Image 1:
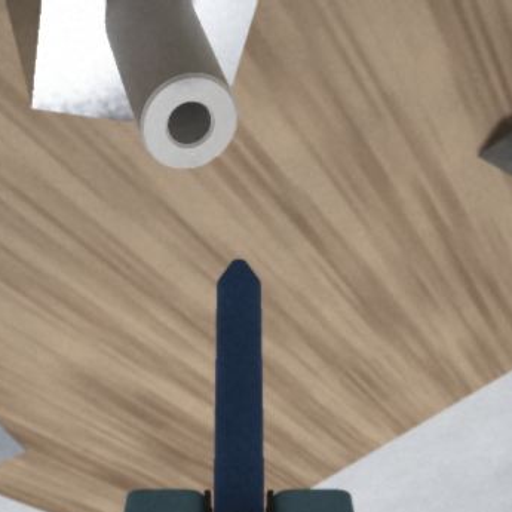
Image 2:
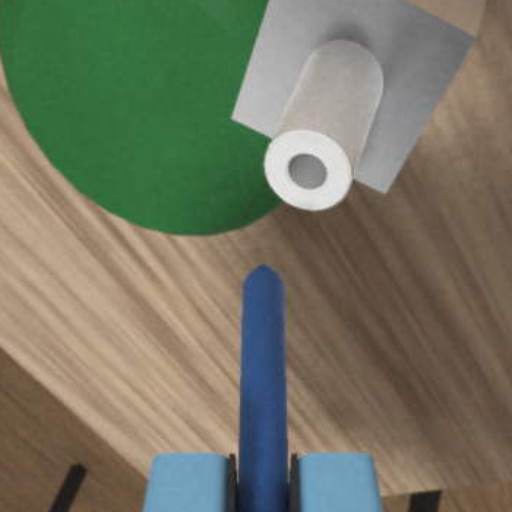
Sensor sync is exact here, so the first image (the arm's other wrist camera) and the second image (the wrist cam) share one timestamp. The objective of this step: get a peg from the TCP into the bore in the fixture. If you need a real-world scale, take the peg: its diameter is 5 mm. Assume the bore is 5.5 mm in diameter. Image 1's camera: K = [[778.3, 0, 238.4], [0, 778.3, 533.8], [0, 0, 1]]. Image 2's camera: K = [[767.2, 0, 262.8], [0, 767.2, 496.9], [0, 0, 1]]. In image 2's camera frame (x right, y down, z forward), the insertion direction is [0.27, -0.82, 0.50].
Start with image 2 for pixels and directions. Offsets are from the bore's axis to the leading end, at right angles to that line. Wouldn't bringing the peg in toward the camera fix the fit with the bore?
No

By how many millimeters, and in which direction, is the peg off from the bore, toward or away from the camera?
2 mm toward the camera

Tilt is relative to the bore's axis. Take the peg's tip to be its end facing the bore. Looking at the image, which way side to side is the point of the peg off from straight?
Left

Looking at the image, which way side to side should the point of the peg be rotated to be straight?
Right

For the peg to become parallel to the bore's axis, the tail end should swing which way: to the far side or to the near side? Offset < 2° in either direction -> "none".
Far side

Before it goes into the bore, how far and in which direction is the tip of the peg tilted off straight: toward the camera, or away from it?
9° away from the camera

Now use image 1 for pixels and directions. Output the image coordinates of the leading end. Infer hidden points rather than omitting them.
[238, 265]

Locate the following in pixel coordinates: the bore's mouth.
[190, 125]

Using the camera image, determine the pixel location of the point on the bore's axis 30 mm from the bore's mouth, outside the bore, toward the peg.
[258, 297]

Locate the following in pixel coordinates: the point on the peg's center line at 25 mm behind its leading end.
[238, 458]

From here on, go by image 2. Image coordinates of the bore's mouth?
[306, 173]

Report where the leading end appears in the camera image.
[263, 271]

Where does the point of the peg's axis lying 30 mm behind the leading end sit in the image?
[263, 466]

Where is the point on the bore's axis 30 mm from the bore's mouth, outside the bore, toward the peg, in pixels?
[245, 327]

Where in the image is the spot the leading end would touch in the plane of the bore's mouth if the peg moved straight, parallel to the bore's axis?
[308, 159]

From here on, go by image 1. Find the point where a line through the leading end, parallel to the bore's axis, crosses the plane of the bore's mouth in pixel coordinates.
[190, 141]

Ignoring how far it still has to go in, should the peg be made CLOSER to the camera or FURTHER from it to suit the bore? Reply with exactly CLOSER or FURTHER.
CLOSER

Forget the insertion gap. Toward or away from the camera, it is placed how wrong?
Too far away from the camera
